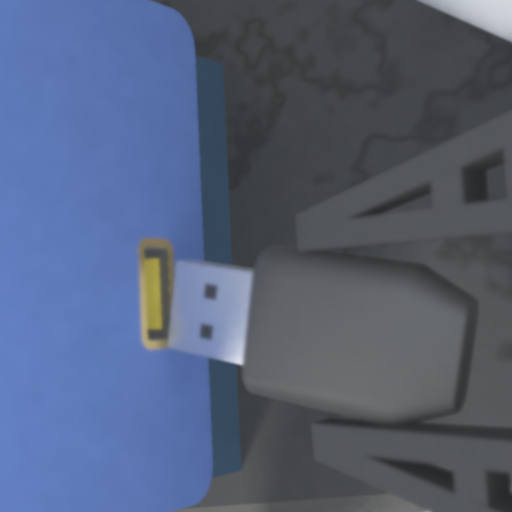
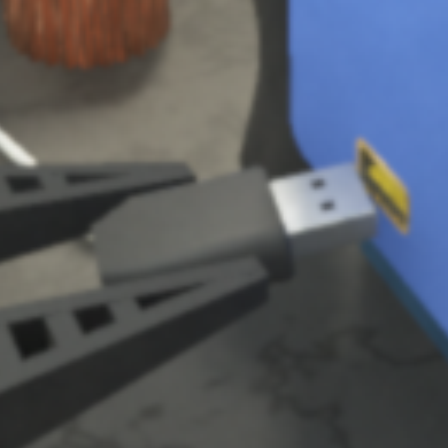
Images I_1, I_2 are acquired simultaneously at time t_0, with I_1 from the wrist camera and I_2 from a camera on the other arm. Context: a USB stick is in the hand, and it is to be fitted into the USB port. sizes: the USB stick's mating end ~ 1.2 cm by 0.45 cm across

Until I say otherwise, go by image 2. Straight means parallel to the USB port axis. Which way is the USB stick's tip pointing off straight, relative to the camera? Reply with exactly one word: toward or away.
toward
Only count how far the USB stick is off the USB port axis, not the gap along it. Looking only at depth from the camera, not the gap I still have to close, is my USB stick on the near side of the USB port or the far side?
It's on the far side.
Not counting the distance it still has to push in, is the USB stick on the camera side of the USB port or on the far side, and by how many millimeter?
On the far side, 2.8 mm.
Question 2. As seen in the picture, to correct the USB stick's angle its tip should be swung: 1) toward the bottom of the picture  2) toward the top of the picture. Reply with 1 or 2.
2
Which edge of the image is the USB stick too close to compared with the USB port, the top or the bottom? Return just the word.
bottom
